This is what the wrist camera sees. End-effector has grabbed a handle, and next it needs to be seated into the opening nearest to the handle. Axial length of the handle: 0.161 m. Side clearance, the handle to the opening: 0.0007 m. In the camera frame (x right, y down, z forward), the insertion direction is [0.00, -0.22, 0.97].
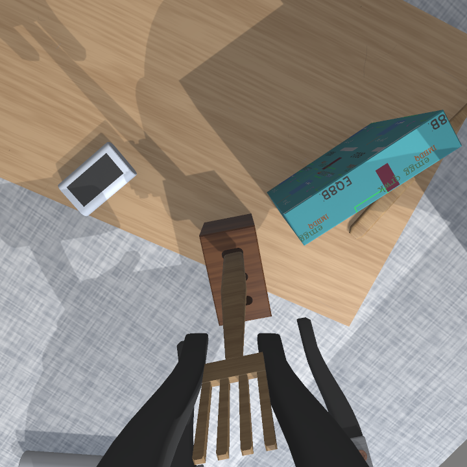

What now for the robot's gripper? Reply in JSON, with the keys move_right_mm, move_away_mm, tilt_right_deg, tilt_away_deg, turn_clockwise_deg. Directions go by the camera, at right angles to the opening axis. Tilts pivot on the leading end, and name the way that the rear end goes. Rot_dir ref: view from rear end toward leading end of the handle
{"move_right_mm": -0.7, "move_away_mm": 0.1, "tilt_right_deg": 0, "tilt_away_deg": 0, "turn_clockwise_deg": 2}

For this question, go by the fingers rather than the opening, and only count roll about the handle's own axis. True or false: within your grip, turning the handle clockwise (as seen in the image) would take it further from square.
False

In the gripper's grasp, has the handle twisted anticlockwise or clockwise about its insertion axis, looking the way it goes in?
Anticlockwise
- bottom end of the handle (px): (233, 255)
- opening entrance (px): (232, 253)
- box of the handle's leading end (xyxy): [227, 252, 239, 258]
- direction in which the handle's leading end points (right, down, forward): [0.00, -0.22, 0.97]
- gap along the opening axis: 3.2 mm
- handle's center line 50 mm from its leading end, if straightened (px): (233, 282)
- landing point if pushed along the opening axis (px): (233, 253)
